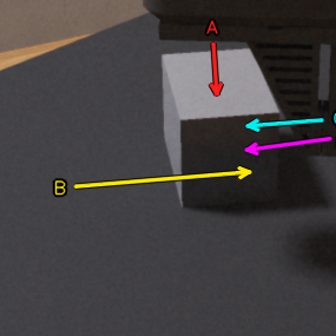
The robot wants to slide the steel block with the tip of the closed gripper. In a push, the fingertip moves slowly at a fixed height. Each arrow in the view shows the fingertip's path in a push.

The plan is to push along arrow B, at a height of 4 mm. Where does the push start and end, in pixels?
From [75, 186] to [249, 172]

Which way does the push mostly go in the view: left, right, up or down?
right

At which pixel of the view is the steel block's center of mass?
[217, 125]

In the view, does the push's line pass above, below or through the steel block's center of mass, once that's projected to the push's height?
Below it

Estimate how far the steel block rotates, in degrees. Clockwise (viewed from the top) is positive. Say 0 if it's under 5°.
-62
